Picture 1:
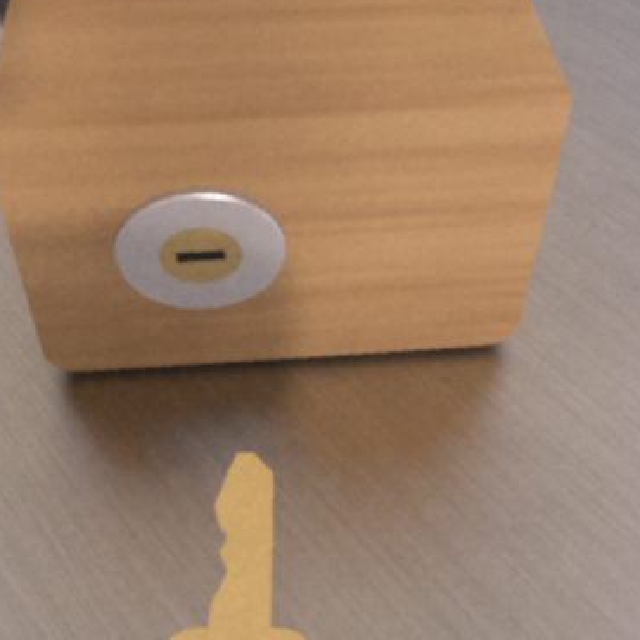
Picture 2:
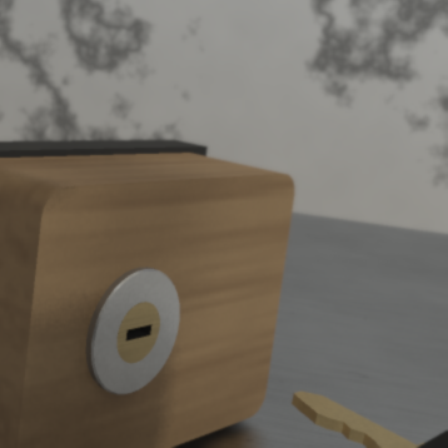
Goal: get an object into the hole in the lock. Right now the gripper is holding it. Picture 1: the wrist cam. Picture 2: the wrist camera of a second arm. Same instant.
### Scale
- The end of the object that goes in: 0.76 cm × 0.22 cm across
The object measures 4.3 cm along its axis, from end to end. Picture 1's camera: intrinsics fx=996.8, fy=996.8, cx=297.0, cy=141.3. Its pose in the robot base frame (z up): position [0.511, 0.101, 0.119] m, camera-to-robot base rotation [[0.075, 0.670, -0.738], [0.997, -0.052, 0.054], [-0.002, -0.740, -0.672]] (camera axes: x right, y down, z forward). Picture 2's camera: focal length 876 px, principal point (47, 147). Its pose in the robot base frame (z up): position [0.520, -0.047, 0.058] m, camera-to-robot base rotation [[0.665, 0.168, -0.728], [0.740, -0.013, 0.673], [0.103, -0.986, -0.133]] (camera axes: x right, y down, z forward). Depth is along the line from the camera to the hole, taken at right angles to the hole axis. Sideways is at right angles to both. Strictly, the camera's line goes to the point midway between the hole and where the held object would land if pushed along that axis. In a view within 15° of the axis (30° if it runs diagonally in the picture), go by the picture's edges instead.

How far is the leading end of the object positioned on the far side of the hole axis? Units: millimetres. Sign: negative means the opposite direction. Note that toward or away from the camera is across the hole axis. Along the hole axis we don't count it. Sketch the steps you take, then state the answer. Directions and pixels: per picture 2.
Picture 2: tip at (296, 397), hole at (138, 332)
Picture 1: tip at (245, 456), hole at (200, 256)
Let g be the gap along the axis, d the offset away from picture 2's camera, and s the offset downward in picture 2
s ≈ -0.6 mm
In picture 2 it looks 31.7 mm out along the axis: 0.8 g + 0.61 d = 31.7
In picture 1 it looks 6.0 mm across the axis (right is positive): 0.94 d - 0.34 s = 6.0
Solving: g = 34.9 mm, d = 6.2 mm
So: 6.2
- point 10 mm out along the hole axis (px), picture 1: (201, 305)
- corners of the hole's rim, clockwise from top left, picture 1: (175, 252), (225, 249), (225, 259), (176, 262)
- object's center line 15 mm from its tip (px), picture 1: (241, 567)
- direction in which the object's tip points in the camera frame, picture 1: [0.00, -0.71, 0.70]
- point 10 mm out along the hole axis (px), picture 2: (174, 348)
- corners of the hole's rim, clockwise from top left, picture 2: (126, 329), (151, 324), (150, 335), (125, 341)
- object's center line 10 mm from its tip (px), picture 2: (341, 421)
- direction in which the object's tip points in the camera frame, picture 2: [-0.60, -0.22, 0.77]
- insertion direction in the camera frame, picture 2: [-0.66, -0.17, 0.73]
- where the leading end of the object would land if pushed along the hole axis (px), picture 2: (155, 336)
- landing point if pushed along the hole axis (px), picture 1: (237, 261)
